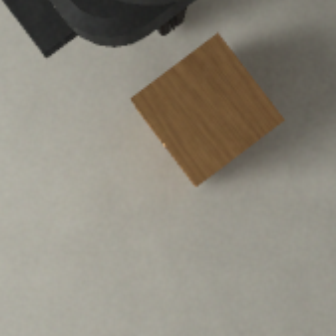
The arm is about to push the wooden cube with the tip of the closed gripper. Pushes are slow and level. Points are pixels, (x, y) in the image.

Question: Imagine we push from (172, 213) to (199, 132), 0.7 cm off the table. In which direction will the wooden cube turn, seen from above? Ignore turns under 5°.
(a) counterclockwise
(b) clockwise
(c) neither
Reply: a
